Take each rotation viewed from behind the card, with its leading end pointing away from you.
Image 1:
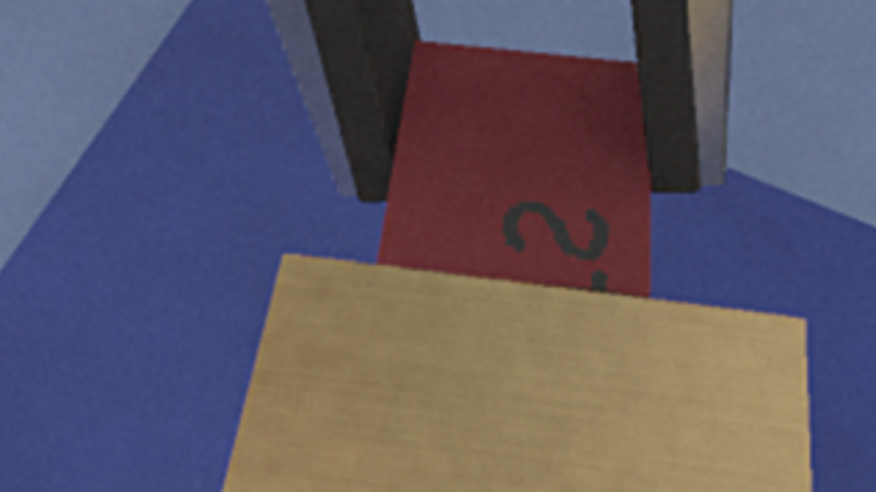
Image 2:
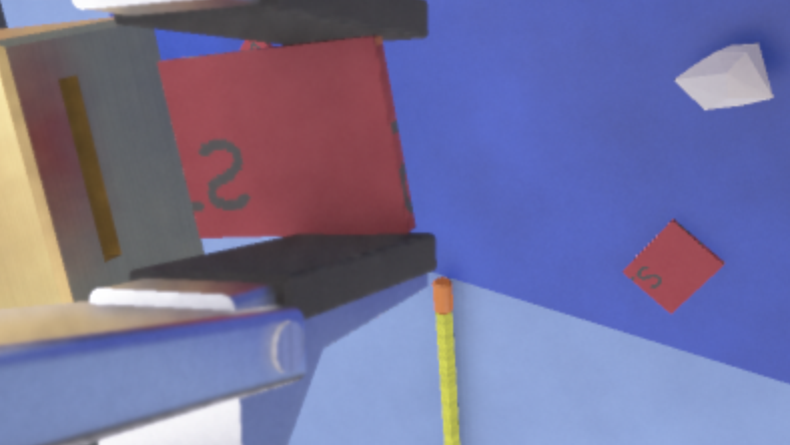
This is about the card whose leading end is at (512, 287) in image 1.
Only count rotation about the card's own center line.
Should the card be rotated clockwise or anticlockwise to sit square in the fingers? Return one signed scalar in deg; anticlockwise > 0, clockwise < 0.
-13
